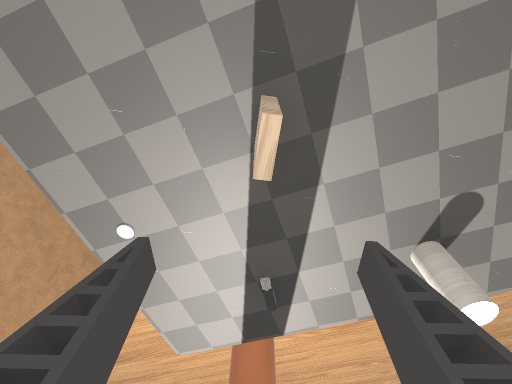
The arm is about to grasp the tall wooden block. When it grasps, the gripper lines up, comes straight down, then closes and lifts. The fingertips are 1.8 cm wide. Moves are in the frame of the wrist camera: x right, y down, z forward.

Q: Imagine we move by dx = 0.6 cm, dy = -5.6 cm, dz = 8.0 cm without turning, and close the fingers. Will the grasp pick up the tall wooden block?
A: Yes

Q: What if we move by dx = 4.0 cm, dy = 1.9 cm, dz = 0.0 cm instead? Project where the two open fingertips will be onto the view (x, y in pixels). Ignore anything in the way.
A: (248, 298) and (457, 302)

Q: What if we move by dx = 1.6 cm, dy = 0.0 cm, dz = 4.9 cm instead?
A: (210, 235) and (354, 237)

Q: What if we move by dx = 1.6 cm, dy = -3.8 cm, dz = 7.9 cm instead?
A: (218, 175) and (340, 177)

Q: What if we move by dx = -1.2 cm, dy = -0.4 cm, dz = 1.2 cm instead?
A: (137, 239) and (325, 243)

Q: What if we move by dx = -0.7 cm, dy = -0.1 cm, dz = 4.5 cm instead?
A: (171, 235) and (318, 237)

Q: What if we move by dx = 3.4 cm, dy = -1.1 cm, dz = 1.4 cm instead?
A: (235, 223) and (420, 227)

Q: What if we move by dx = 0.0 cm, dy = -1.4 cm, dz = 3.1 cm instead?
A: (175, 214) and (337, 217)
